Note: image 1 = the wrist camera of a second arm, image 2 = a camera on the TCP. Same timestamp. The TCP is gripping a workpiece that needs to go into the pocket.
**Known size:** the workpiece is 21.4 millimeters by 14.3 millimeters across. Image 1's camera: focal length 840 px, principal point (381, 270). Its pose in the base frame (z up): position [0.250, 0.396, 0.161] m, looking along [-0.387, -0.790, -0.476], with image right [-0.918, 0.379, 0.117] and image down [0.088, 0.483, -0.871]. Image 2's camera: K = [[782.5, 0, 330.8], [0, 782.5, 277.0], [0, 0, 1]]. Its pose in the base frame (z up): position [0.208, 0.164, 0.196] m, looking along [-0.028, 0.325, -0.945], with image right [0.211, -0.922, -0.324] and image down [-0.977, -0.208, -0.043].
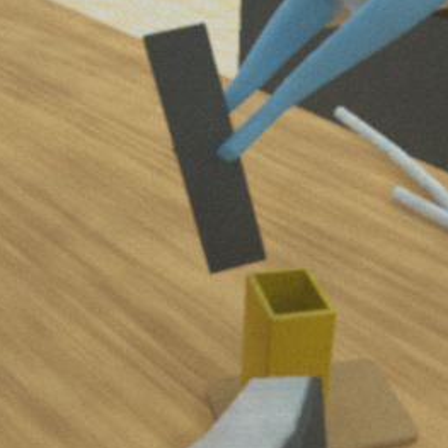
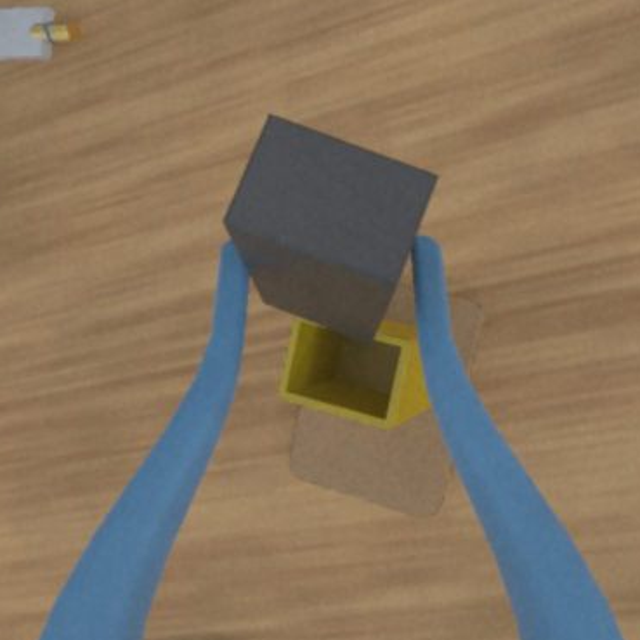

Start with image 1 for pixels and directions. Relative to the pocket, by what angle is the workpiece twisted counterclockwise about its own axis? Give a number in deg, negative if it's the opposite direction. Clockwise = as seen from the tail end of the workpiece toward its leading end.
-7

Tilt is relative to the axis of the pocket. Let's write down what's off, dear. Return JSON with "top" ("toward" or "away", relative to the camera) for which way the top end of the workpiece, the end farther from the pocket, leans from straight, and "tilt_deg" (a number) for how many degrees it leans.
{"top": "away", "tilt_deg": 12}

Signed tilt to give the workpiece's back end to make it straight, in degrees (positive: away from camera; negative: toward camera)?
-12°

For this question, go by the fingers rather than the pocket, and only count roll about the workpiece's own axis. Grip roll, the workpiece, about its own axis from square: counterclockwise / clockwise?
Clockwise

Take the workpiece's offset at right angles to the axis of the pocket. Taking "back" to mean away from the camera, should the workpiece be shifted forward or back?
back

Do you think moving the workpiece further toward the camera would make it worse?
Yes

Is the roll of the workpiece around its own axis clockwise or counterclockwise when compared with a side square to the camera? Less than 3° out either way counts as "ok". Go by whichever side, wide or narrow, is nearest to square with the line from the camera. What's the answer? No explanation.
ok

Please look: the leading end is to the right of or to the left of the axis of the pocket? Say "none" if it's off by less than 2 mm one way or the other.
Left

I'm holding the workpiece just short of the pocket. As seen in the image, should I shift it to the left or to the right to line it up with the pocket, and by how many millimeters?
To the right, 14.9 mm

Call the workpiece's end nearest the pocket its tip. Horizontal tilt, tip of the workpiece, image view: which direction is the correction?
Left
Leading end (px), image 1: (234, 257)
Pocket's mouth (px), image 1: (290, 291)
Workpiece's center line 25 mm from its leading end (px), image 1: (209, 162)
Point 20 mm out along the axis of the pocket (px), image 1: (295, 225)
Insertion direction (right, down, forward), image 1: [-0.12, 0.87, 0.48]
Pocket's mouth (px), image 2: (342, 369)
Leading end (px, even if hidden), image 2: (331, 289)
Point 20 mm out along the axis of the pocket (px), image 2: (307, 377)
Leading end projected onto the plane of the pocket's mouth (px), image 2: (351, 290)
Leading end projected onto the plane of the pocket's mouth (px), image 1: (233, 300)

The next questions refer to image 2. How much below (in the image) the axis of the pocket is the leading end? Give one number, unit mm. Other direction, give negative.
-15.8

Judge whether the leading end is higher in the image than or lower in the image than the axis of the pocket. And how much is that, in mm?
Higher, 15.8 mm
